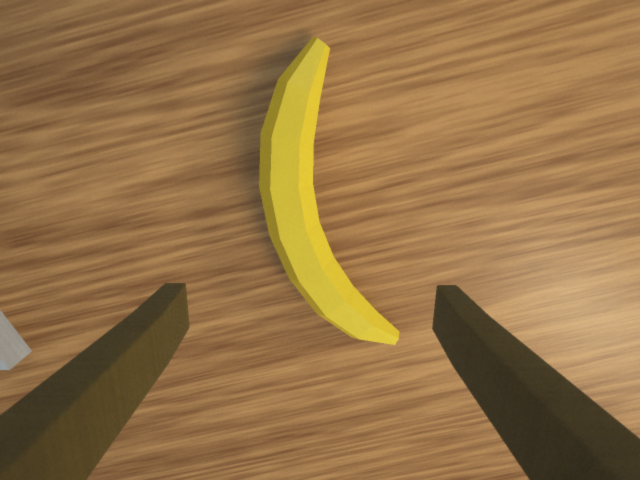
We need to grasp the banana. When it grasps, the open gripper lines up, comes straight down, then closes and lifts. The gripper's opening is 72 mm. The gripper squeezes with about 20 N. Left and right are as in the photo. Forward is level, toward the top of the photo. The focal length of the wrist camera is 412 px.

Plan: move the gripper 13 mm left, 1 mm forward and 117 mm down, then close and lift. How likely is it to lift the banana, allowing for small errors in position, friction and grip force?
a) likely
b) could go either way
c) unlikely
b
